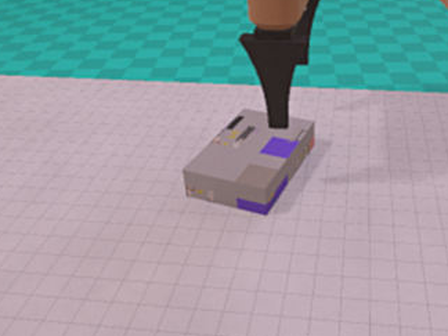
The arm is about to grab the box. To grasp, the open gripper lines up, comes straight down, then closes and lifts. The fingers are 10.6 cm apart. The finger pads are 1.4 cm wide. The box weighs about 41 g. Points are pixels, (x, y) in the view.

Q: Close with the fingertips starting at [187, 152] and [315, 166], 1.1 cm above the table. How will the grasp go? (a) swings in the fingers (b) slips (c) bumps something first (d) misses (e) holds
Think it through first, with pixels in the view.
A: Way in: clear.
The fingers overlap it by 1.4 cm from their tips.
Width at the pads: 6.8 cm
Once gripped, the pads press on it about 10° from head-on.
Weight: about 41 g
Center of mass: [254, 156], 0.2 cm horizontally from the middle of where it's gripped
The pads can hold that.
Answer: e
